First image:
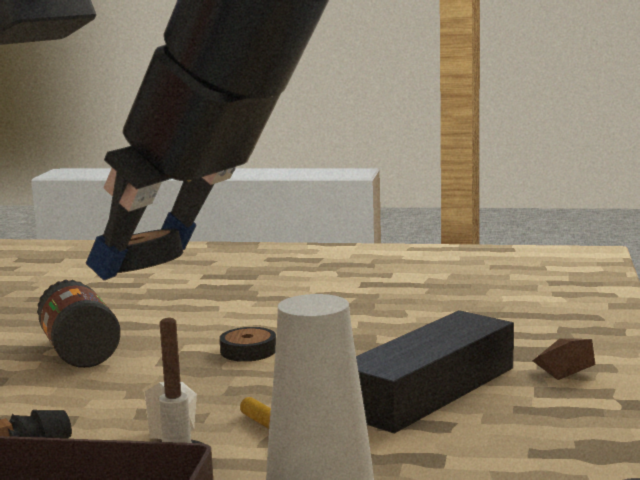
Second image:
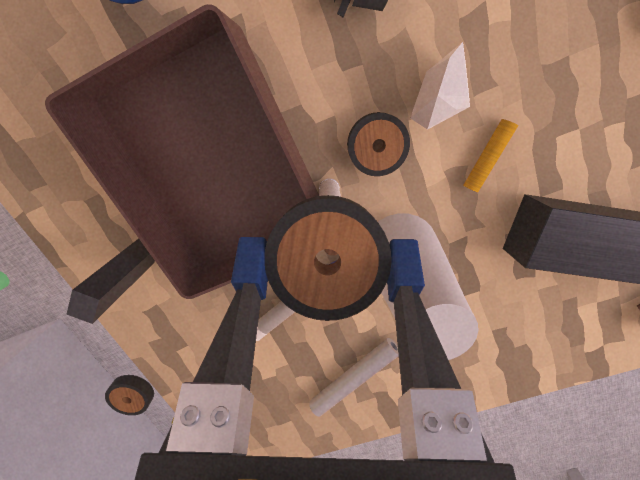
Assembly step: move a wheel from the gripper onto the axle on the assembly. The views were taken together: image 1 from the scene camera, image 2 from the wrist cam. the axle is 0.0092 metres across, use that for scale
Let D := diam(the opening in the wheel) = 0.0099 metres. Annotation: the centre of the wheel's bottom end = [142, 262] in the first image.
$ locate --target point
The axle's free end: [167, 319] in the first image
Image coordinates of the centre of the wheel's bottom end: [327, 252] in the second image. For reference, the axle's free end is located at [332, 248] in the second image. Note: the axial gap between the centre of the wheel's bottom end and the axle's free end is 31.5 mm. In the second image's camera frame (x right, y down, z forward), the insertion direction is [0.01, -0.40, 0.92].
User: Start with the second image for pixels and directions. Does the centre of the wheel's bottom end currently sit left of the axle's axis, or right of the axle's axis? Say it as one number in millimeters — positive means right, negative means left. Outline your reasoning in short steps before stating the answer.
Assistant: Leading end at [327, 252], axle at [332, 248]
Gap along the axis ≈ 31.5 mm
Pushed straight on, it lands at [326, 224]
Its miss has a component of 4.8 px left
Scale that way ≈ 2.03 px/mm
Offset = 4.8 / 2.03 = 2.4 mm
Final answer: -2.4
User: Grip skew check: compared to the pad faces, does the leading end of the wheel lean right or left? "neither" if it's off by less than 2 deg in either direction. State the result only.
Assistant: neither
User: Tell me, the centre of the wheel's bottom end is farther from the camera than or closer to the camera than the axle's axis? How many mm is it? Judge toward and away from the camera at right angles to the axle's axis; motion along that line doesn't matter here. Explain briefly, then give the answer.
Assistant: The second image: leading end at [327, 252], axle at [332, 248]
The first image: leading end at [142, 262], axle at [167, 319]
Let g be the gap along the axis, d the offset away from the second image's camera, and s the offset to the right in the second image
s ≈ -2.4 mm
In the second image it looks 1.6 mm out along the axis: 0.42 g + 0.91 d + 0.02 s = 1.6
In the first image it looks 31.9 mm out along the axis: 0.95 g - 0.2 d + 0.24 s = 31.9
Solving: g = 31.5 mm, d = -12.7 mm
Final answer: Closer, 12.7 mm
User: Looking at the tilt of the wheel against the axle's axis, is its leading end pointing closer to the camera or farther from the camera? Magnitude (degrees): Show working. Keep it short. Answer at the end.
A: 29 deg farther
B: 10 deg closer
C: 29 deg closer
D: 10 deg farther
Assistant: Leading end at [327, 252]
10 mm back along its center line: [327, 259]
If it were straight, that would be at [327, 264]
The difference has a component of 4.4 px closer to the camera
At about 2.41 px/mm, that's 4.4 / 2.41 = 1.8 mm
Its back end leans asin(1.8 / 10) = 10° that way, so its leading end points farther from the camera
Final answer: D
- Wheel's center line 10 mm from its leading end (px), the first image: [138, 244]
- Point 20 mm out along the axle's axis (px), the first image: [165, 284]
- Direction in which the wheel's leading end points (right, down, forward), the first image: [0.19, 0.97, 0.16]
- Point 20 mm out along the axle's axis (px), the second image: [333, 267]
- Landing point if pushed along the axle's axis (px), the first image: [146, 317]
